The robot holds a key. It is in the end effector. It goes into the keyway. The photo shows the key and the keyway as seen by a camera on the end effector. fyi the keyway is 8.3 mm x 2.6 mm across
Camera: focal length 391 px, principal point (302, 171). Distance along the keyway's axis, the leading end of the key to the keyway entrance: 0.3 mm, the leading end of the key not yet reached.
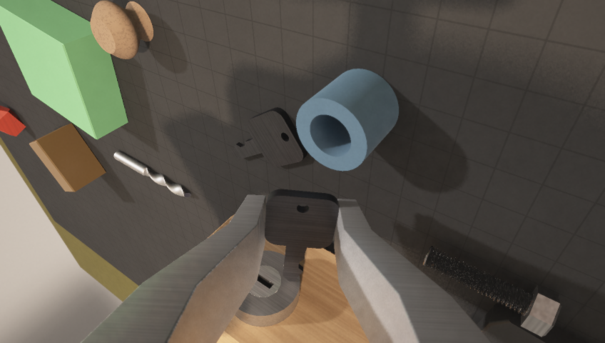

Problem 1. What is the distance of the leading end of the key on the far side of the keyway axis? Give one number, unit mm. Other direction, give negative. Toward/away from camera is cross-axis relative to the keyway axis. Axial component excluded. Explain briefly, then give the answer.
Leading end at (292, 279), keyway at (263, 280)
Gap along the axis ≈ 0.3 mm
Pushed straight in, it lands at (292, 279)
Its miss has a component of 0.1 px further from the camera
Scale that way ≈ 2.3 px/mm
Offset = 0.1 / 2.3 = 0.0 mm
Final answer: 0.0
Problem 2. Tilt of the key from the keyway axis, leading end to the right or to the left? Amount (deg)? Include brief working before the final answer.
Leading end at (292, 279)
30 mm back along its center line: (300, 225)
If it were straight, that would be at (293, 230)
The difference has a component of 6.6 px to the right
At about 2.97 px/mm, that's 6.6 / 2.97 = 2.2 mm
Its rear end leans asin(2.2 / 30) = 4° that way, so its leading end points to the left
Final answer: Left, 4 degrees
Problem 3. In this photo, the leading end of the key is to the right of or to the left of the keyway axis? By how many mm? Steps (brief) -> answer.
Leading end at (292, 279), keyway at (263, 280)
Gap along the axis ≈ 0.3 mm
Pushed straight in, it lands at (292, 279)
Its miss has a component of 29.1 px to the right
Scale that way ≈ 2.6 px/mm
Offset = 29.1 / 2.6 = 11.2 mm
Final answer: Right, 11.2 mm
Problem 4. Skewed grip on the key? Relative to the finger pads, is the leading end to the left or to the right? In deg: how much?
Left, 4 degrees
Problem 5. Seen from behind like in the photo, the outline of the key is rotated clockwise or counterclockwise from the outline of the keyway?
counterclockwise
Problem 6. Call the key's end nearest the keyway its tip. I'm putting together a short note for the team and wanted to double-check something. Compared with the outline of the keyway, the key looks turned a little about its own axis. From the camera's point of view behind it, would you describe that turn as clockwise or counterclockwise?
Counterclockwise
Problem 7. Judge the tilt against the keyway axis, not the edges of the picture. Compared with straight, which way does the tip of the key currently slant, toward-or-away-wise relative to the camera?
Toward the camera
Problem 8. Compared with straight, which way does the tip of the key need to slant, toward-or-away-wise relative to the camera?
Away from the camera
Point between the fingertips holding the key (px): (300, 221)
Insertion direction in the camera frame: [-0.03, 0.73, 0.68]
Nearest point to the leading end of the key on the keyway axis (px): (263, 280)
